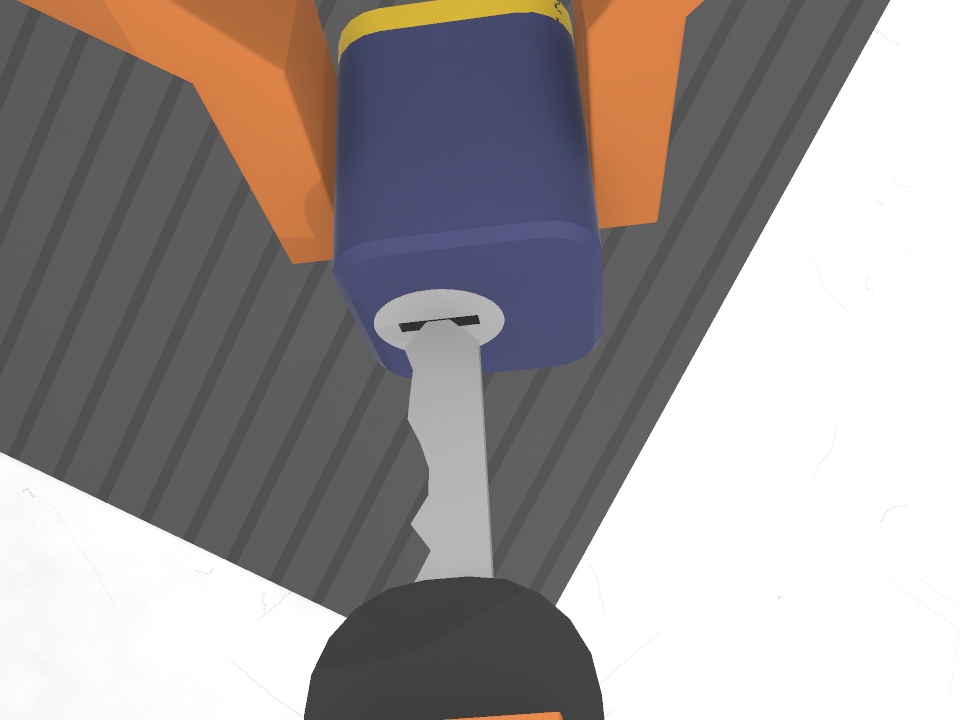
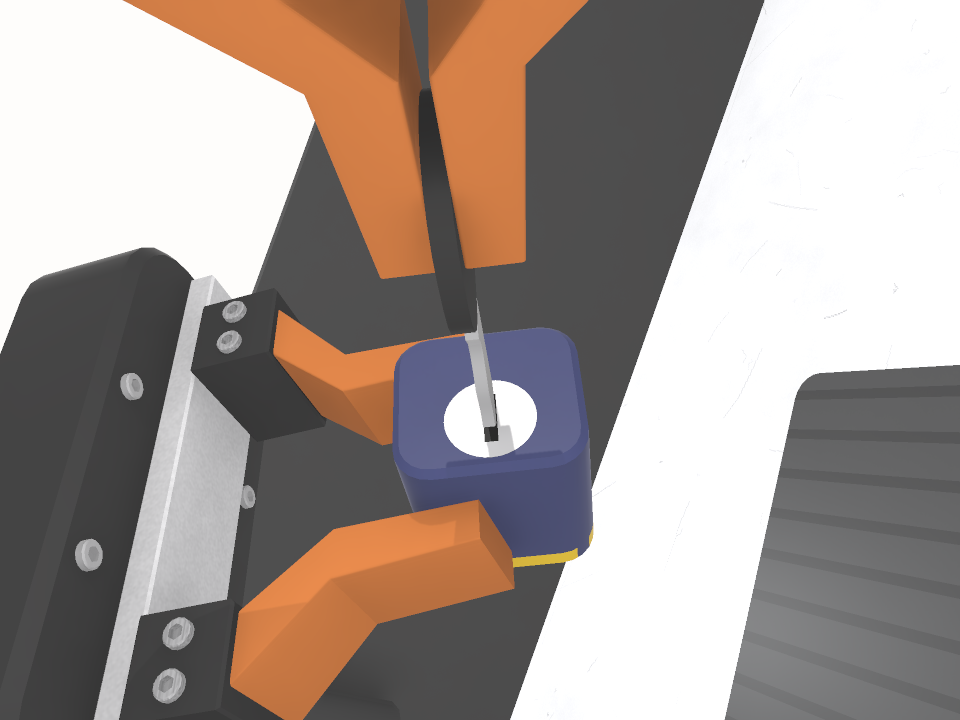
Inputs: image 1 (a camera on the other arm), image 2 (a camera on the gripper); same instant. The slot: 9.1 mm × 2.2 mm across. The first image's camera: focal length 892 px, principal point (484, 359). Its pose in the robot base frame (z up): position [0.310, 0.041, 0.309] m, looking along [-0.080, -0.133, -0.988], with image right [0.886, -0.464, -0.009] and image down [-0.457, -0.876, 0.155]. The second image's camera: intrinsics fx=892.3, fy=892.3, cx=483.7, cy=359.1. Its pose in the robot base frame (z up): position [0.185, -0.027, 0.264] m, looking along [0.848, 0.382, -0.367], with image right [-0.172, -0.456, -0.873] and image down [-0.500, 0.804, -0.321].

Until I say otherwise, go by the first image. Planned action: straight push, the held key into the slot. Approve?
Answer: Yes. It's lined up and straight, so guide it straight in.
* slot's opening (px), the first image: (439, 323)
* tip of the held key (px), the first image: (439, 324)
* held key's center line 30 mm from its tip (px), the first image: (449, 592)
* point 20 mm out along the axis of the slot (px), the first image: (445, 492)
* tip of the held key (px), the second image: (490, 417)
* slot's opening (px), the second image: (490, 417)
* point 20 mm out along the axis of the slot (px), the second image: (474, 335)
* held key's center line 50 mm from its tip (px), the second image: (440, 164)
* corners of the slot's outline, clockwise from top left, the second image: (482, 395), (495, 393), (498, 440), (484, 442)
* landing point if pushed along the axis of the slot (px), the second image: (490, 417)
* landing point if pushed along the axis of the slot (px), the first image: (439, 323)
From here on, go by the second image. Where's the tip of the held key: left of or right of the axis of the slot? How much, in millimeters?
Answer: 0.0 mm
